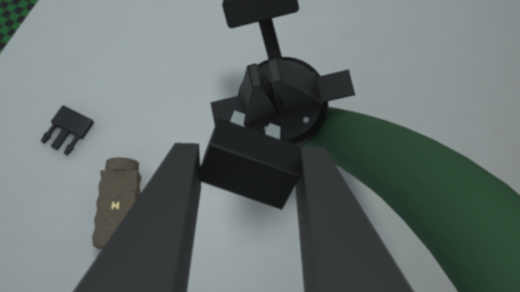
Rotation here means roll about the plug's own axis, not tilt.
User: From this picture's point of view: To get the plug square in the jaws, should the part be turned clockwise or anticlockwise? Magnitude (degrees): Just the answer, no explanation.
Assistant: Anticlockwise, 19°

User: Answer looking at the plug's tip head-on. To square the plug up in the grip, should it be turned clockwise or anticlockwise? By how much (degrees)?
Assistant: Clockwise, 19°

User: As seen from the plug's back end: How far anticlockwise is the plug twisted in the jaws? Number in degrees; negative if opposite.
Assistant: -19

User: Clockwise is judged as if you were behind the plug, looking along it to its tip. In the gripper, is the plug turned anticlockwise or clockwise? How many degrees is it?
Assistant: Clockwise, 19°
